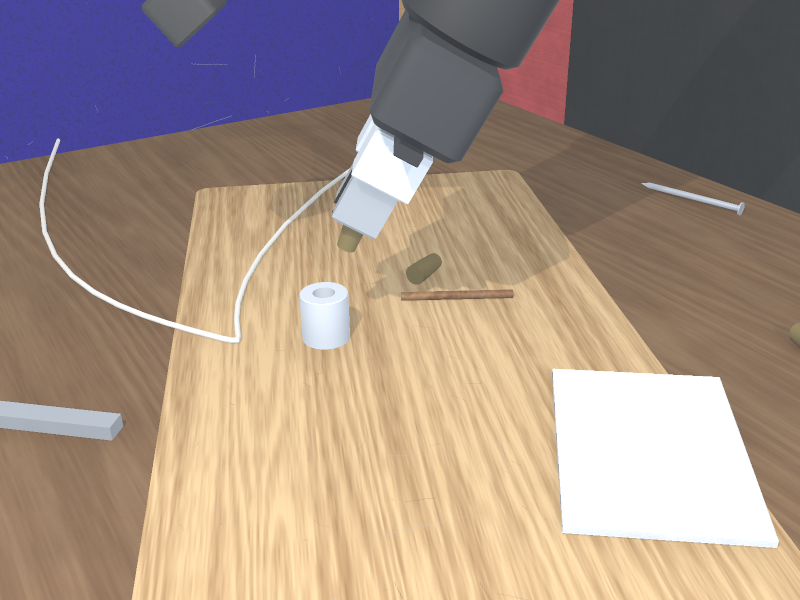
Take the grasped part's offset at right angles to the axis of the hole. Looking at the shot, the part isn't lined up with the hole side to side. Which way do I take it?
Left
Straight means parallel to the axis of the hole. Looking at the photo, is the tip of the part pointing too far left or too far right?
It's pointing too far left.
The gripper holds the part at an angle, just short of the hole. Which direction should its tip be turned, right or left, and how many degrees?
Right, 22.2 degrees
